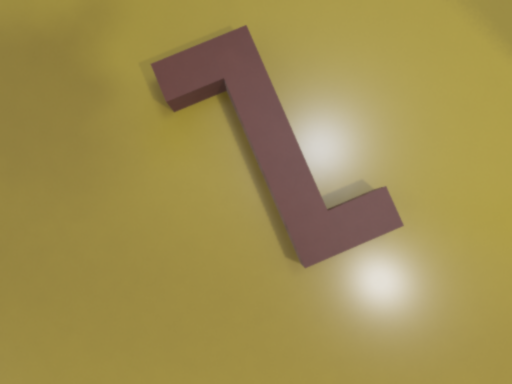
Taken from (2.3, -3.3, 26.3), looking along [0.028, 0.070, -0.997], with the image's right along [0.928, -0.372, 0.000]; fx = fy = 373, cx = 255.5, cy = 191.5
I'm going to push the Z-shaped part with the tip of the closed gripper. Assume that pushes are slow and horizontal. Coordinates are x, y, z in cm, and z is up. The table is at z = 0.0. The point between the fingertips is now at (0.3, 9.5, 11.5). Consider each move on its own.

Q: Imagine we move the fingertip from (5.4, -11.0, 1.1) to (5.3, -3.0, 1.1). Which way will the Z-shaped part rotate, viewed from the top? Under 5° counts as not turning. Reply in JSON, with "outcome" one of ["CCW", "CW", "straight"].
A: {"outcome": "straight"}

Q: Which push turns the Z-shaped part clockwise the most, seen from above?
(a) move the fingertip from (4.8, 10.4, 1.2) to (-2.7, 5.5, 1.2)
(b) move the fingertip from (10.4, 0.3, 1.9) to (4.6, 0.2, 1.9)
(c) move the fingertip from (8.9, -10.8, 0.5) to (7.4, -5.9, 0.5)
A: (b)

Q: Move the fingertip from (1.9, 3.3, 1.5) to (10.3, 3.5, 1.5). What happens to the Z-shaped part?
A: It slides, and turns clockwise by about 40° (seen from above).

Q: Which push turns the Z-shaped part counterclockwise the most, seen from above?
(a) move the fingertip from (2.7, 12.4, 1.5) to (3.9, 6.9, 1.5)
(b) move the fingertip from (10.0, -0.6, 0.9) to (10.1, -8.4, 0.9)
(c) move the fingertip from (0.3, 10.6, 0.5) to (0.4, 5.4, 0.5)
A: (c)

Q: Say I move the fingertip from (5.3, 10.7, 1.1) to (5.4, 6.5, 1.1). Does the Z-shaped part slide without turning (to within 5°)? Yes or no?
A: Yes

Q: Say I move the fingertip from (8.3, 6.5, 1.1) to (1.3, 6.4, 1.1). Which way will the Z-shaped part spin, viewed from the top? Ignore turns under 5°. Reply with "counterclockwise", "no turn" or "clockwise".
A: counterclockwise

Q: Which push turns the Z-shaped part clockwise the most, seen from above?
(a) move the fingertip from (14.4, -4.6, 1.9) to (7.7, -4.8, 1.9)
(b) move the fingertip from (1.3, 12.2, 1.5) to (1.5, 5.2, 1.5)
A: (a)
